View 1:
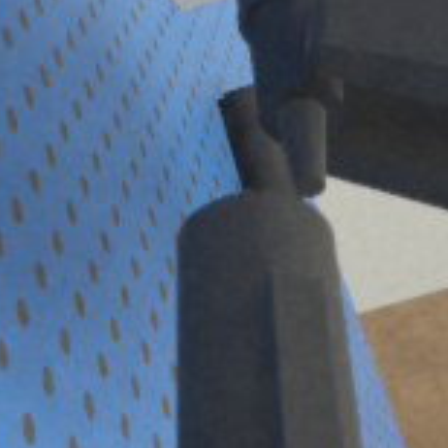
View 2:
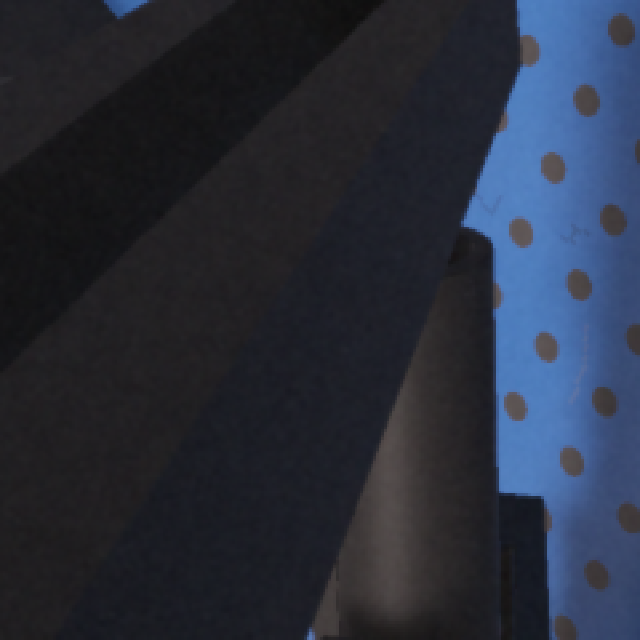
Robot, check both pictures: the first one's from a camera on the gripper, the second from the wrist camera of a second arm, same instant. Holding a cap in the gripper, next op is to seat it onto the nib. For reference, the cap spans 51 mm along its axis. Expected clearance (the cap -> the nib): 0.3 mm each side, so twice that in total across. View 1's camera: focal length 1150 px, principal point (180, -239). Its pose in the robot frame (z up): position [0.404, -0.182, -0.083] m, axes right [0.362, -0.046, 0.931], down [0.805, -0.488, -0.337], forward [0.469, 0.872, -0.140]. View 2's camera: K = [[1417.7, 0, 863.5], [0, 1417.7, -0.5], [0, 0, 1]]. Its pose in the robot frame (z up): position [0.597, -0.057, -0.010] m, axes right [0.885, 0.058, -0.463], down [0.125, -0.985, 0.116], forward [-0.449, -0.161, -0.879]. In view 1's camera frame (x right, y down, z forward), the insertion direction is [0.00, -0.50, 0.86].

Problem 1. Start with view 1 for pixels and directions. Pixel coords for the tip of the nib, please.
(310, 187)
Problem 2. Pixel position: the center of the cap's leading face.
(255, 241)
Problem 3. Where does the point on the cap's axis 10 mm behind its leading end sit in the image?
(261, 335)
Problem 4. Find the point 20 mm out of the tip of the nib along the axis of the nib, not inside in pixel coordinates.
(331, 364)
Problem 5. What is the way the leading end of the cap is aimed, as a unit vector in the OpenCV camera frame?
[0.00, -0.50, 0.86]
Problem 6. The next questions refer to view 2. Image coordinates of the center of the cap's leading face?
(410, 249)
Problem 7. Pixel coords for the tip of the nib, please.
(409, 183)
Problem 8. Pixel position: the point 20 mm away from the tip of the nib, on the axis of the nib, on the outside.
(416, 386)
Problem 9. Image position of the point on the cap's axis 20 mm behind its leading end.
(415, 438)
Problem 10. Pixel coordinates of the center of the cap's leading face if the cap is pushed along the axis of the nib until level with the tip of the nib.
(407, 159)
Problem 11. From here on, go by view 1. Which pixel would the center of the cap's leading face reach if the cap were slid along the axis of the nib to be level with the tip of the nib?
(250, 167)
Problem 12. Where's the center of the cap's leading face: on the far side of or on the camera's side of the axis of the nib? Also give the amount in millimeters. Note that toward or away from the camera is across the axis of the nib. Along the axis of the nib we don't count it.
4 mm to the camera's side
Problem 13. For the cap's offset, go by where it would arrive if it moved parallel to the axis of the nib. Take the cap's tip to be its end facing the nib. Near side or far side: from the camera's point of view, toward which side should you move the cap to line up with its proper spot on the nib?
Far side
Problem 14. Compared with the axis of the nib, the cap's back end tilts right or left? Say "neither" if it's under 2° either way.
neither
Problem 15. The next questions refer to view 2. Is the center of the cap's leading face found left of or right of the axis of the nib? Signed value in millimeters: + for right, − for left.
0
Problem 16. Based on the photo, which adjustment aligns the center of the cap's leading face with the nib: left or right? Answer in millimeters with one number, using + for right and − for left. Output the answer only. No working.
0
